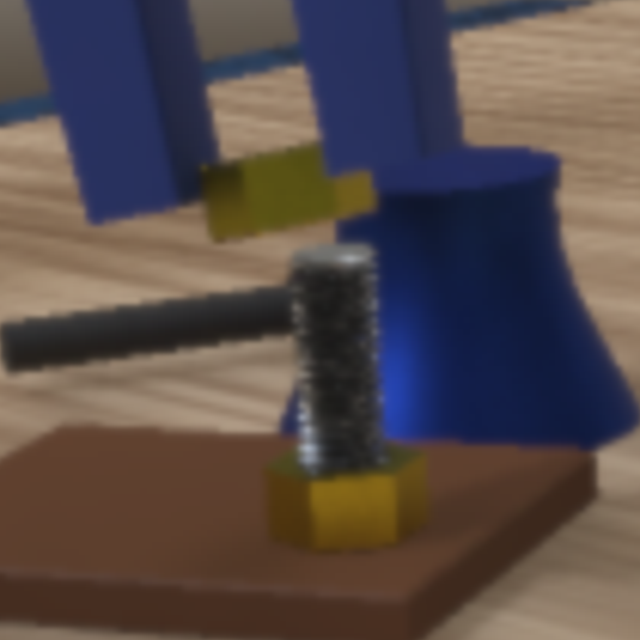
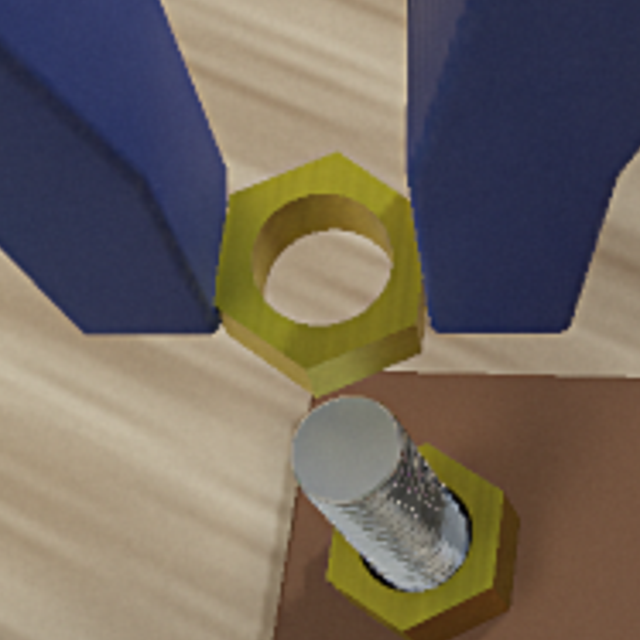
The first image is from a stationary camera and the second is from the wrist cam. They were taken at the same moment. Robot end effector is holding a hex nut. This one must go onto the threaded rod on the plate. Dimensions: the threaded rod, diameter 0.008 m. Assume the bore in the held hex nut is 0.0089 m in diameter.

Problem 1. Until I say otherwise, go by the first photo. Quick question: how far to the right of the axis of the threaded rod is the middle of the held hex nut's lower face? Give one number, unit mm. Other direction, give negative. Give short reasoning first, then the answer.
Bottom at (294, 226), threaded rod at (331, 252)
Gap along the axis ≈ 4.4 mm
Pushed straight on, it lands at (297, 276)
Its miss has a component of 35.6 px left
Scale that way ≈ 11.35 px/mm
Offset = 35.6 / 11.35 = 3.1 mm
Answer: -3.1
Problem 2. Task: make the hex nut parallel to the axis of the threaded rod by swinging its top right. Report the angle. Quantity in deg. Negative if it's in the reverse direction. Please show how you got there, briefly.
Bottom at (294, 226)
10 mm back along its center line: (270, 114)
If it were straight, that would be at (287, 113)
The difference has a component of 16.4 px left
At about 11.56 px/mm, that's 16.4 / 11.56 = 1.4 mm
Its top leans asin(1.4 / 10) = 8° that way, so its bottom points right
Answer: 8
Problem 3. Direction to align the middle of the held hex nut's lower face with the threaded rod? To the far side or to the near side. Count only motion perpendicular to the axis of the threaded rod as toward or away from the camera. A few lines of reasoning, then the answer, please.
The first photo: bottom at (294, 226), threaded rod at (331, 252)
The second photo: bottom at (332, 292), threaded rod at (344, 448)
Let g be the gap along the axis, d the offset away from the first photo's camera, and s the offset to the right in the first photo
s ≈ -3.1 mm
In the first photo it looks 2.4 mm out along the axis: 0.98 g + 0.21 d = 2.4
In the second photo it looks 8.6 mm out along the axis: 0.44 g - 0.85 d + 0.29 s = 8.6
Solving: g = 4.4 mm, d = -8.9 mm
Answer: far side
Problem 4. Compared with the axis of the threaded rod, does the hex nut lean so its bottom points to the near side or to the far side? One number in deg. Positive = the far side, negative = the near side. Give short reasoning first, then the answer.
If it were straight, the hex nut would be seen about 78° from end-on
It's seen about 88° from end-on
Its top leans 88 - 78 = 10° to the far side, so its bottom points to the near side
Answer: -10
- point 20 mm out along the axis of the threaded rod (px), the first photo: (317, 31)
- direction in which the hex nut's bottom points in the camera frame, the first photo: [0.21, 0.98, -0.02]
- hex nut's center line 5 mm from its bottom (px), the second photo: (324, 267)
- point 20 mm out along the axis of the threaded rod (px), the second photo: (248, 328)
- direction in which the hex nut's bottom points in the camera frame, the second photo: [-0.02, 0.31, 0.95]
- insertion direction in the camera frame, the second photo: [0.17, 0.40, 0.90]
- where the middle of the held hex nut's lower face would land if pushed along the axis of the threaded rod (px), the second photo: (350, 319)
